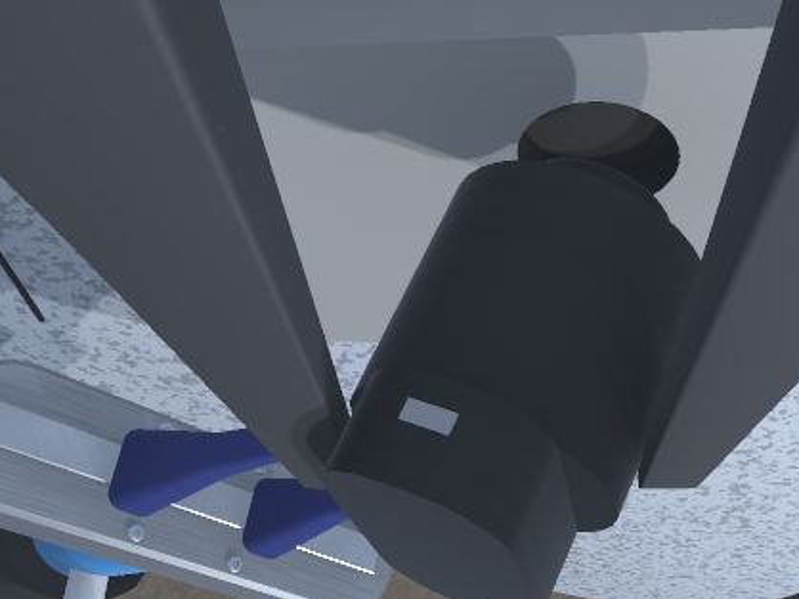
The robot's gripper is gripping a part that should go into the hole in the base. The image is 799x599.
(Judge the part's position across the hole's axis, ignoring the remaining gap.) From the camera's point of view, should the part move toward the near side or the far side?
Toward the far side.

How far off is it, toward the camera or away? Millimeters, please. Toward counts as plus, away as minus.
+5 mm

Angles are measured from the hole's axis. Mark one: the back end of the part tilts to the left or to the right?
left

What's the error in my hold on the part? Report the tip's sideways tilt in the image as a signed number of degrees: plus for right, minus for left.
18°
